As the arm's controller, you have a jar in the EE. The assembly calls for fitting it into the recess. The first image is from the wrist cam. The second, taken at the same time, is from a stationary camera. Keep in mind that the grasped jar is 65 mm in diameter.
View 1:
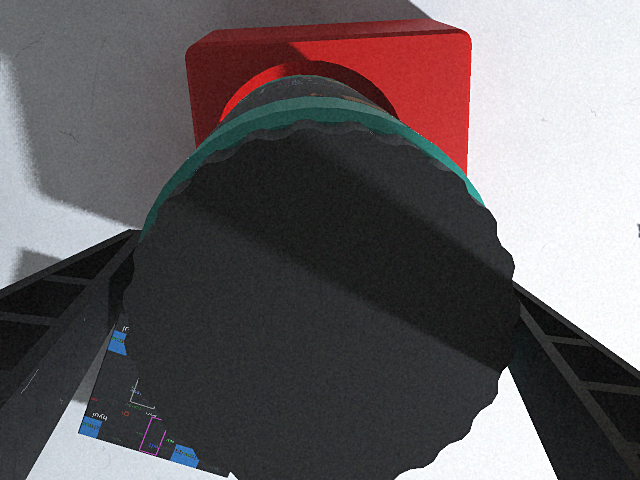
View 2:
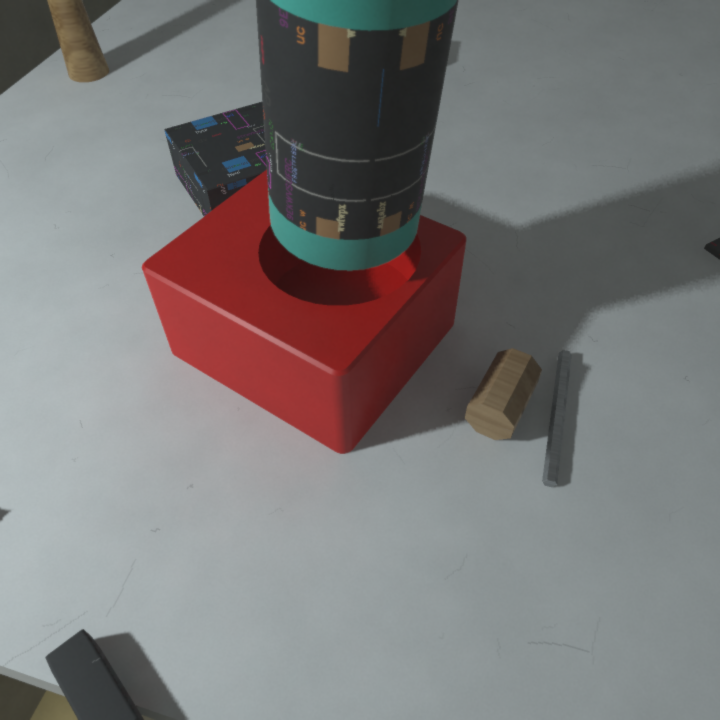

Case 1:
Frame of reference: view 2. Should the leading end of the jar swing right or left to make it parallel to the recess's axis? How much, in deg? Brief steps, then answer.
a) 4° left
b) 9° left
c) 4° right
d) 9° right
Leading end at (344, 219)
50 mm back along its center line: (350, 120)
If it were straight, that would be at (341, 114)
The difference has a component of 8.9 px right
At about 2.63 px/mm, that's 8.9 / 2.63 = 3.4 mm
Its back end leans asin(3.4 / 50) = 4° that way, so its leading end points left
=> c

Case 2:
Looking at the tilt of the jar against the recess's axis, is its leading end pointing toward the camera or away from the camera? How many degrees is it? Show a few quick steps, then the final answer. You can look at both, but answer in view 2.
If it were straight, the jar would be seen about 52° from end-on
It's seen about 48° from end-on
Its back end leans 52 - 48 = 4° toward the camera, so its leading end points away from the camera
=> Away, 4°
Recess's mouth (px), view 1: (309, 160)
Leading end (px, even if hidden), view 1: (304, 167)
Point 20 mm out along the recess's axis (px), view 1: (310, 175)
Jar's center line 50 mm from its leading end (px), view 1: (308, 198)
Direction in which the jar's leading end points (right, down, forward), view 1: [-0.04, -0.29, 0.96]
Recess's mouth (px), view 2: (339, 247)
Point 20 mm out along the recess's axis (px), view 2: (338, 212)
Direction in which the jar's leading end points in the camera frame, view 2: [-0.08, 0.58, 0.81]
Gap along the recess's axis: 15.6 mm
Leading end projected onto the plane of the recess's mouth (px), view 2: (345, 246)
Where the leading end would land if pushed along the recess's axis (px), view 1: (304, 156)

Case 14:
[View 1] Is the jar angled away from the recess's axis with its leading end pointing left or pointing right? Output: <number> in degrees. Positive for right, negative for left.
-1
